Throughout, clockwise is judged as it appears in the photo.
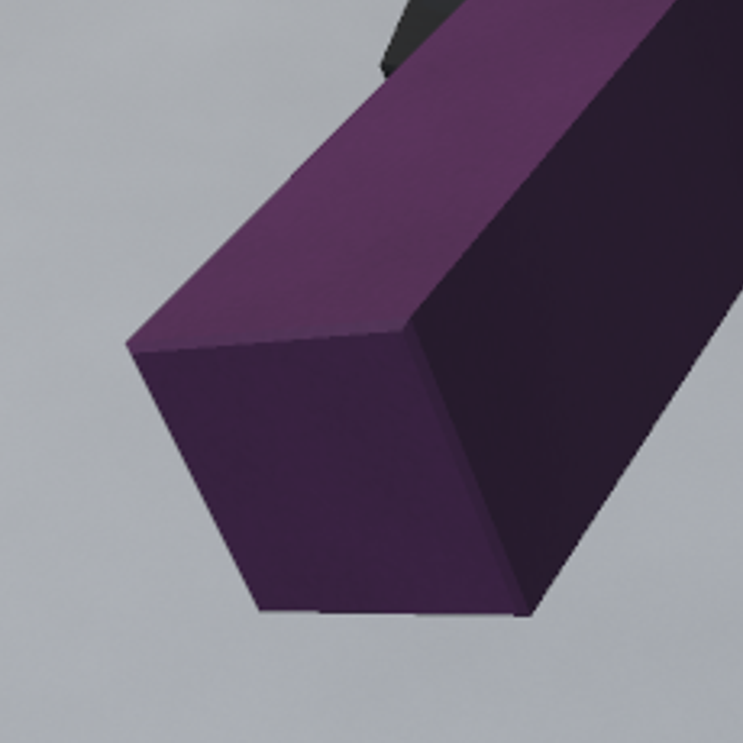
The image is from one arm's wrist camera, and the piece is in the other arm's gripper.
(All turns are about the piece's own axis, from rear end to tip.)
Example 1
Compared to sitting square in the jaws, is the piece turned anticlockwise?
yes
